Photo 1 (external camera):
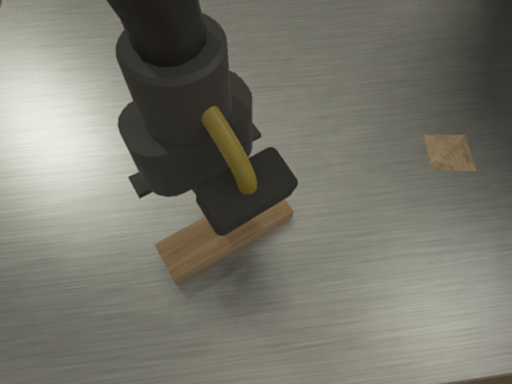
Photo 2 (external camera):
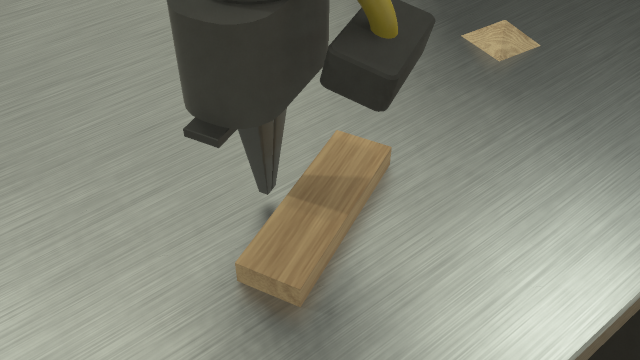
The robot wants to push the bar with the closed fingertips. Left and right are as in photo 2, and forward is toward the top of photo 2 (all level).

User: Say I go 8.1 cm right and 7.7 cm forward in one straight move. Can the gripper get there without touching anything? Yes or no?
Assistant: No
